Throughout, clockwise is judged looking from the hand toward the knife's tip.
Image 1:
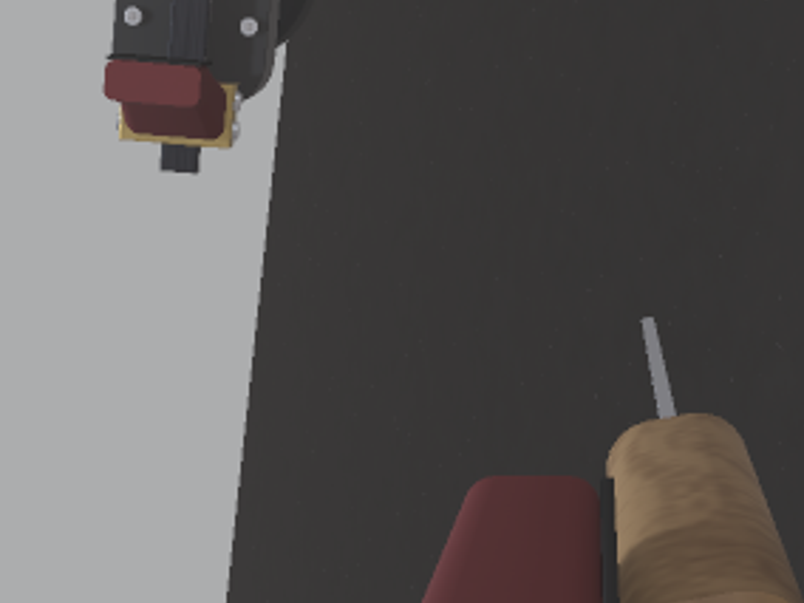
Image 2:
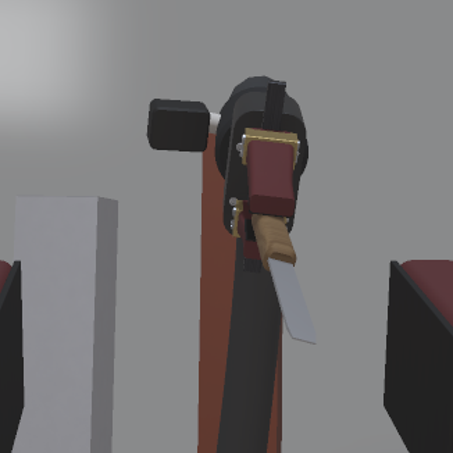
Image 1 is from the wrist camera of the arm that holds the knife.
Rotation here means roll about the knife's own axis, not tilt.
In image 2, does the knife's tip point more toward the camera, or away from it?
Toward
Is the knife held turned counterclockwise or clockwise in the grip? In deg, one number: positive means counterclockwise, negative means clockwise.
10
